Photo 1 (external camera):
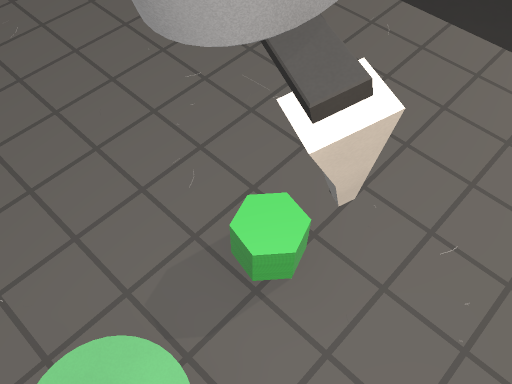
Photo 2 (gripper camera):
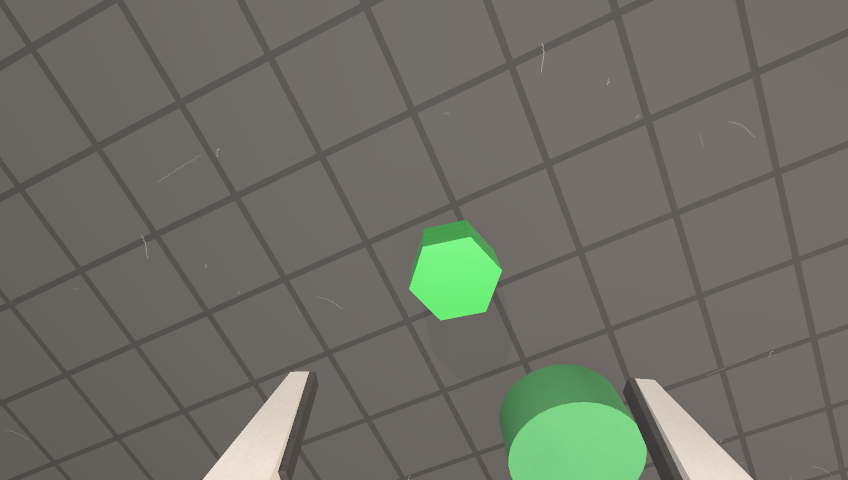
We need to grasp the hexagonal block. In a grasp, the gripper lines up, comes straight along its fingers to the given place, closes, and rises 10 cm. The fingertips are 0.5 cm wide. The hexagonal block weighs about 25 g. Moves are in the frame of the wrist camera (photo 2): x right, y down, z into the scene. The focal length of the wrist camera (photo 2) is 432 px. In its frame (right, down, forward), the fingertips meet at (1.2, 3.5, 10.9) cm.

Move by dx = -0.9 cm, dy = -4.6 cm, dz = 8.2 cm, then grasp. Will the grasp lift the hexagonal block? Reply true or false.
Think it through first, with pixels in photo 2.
Open fingertips: (341, 214) and (516, 216)
Their height above the table: 1.0 cm
Way in: clear.
The fingers overlap it by 1.9 cm from their tips.
They only catch its edge, so the first finger pushes it aside.
Answer: false

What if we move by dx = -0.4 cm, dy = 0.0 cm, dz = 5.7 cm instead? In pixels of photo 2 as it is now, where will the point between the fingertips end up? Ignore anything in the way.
(442, 332)

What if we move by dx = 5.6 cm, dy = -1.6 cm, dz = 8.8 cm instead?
(573, 283)
